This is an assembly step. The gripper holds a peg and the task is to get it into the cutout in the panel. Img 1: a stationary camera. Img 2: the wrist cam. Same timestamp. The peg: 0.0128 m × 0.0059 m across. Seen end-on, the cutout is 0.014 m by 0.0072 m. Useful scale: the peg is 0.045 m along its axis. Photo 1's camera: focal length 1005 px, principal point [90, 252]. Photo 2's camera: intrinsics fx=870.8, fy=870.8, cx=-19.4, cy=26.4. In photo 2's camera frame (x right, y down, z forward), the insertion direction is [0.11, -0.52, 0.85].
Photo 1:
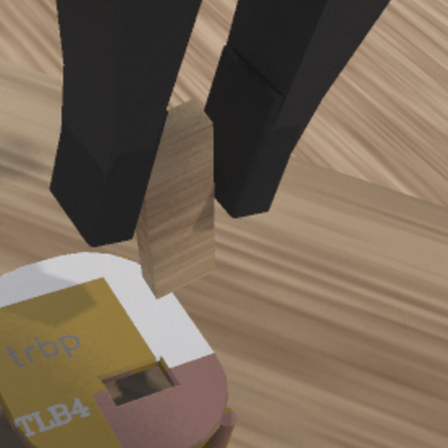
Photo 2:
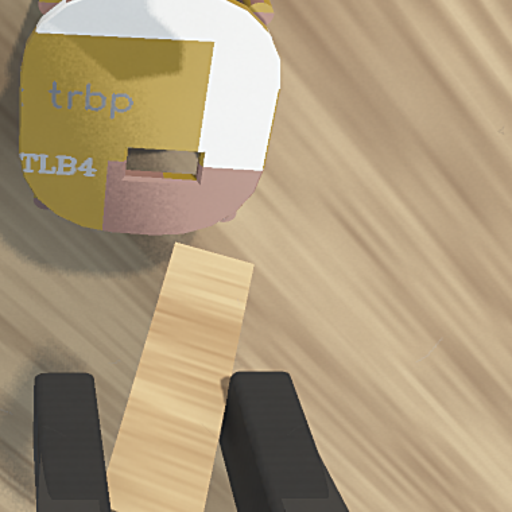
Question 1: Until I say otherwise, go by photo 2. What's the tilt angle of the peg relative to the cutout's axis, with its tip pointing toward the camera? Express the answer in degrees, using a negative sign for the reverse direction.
2

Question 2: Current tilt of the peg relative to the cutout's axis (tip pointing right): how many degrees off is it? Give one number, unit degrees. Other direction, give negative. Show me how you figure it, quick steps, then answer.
Tip at [212, 264]
30 mm back along its center line: [171, 426]
If it were straight, that would be at [236, 428]
The difference has a component of 64.7 px left
At about 7.39 px/mm, that's 64.7 / 7.39 = 8.8 mm
Its back end leans asin(8.8 / 30) = 17° that way, so its tip points right
=> 17

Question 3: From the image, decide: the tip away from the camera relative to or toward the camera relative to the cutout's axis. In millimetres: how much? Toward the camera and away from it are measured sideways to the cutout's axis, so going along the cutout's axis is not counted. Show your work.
Photo 2: tip at [212, 264], cutout at [162, 166]
Photo 1: tip at [178, 273], cutout at [139, 381]
Let g be the gap along the axis, d the offset away from photo 2's camera, and s the offset to the right in photo 2
s ≈ 6.5 mm
In photo 2 it looks 16.5 mm out along the axis: 0.64 g + 0.76 d - 0.02 s = 16.5
In photo 1 it looks 21.9 mm out along the axis: 0.61 g - 0.52 d + 0.6 s = 21.9
Solving: g = 28.0 mm, d = -1.7 mm
=> 1.7 mm toward

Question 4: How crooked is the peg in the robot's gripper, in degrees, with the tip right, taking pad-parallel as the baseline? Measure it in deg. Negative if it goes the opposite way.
23
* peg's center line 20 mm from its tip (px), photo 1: [174, 216]
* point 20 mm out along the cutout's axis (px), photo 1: [152, 320]
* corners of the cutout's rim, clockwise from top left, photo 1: [101, 378], [159, 358], [176, 383], [117, 404]
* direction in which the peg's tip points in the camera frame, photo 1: [0.11, 0.52, 0.85]
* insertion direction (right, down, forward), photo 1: [-0.10, 0.69, 0.72]
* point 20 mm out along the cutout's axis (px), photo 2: [169, 240]
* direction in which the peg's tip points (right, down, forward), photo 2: [0.39, -0.56, 0.73]
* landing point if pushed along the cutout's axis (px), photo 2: [196, 156]
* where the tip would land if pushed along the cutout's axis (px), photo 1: [157, 361]

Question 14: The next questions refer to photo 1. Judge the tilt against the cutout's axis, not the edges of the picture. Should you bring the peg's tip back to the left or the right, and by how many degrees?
The left, 9°

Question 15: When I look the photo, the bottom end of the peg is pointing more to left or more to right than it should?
right

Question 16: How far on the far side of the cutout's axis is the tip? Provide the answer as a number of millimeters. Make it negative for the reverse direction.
6.2

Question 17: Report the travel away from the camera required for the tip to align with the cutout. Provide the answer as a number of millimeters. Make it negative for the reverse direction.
-6.2
